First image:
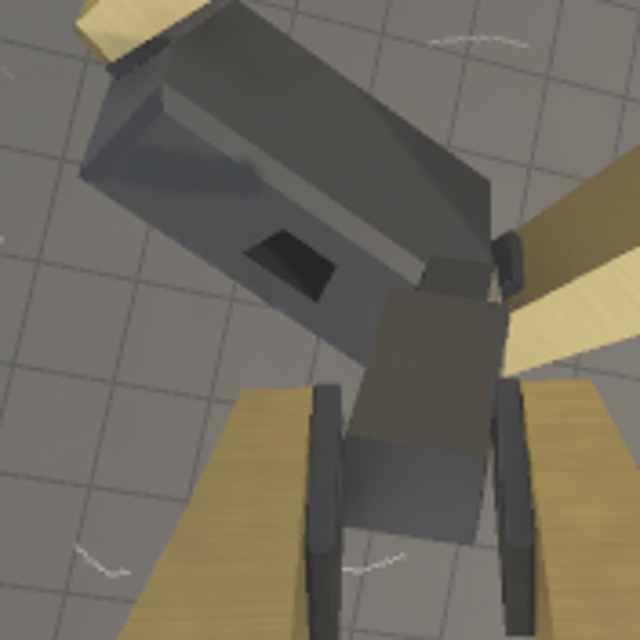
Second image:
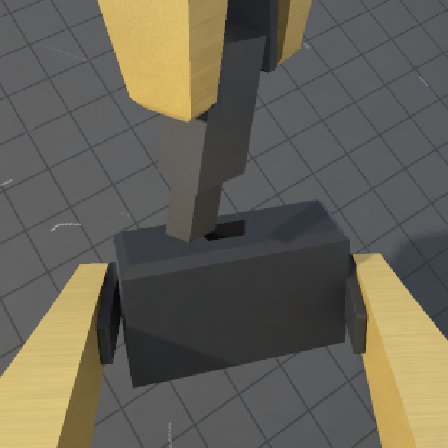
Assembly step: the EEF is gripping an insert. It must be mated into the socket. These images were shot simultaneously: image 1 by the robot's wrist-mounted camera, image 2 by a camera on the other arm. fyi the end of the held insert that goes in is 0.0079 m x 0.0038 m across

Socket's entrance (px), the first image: (295, 262)
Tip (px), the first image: (460, 277)
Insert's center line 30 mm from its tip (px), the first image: (412, 479)
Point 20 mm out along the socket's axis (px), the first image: (275, 400)
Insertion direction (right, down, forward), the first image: [0.01, -0.44, 0.90]
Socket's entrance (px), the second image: (223, 230)
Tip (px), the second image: (193, 231)
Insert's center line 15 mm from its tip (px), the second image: (205, 141)
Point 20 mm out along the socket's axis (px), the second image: (219, 129)
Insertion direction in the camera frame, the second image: [0.01, 0.92, 0.40]
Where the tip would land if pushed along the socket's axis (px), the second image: (196, 291)
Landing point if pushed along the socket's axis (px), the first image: (461, 207)
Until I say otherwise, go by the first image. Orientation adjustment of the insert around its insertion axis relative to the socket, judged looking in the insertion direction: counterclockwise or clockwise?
clockwise
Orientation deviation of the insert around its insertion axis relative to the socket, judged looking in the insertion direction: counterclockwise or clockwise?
counterclockwise
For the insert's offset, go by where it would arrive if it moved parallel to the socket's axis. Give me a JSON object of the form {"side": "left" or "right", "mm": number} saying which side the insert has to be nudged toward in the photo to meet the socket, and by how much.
{"side": "left", "mm": 15.4}
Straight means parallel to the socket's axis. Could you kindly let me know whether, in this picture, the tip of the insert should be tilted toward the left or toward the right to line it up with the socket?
The tip should be tilted toward the left.
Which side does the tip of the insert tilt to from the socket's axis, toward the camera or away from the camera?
Away
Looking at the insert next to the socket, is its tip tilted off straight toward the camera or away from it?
Its tip is tilted off away from the camera.
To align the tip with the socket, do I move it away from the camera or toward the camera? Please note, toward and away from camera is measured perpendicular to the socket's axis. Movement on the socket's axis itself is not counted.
Away
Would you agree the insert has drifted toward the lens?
Yes
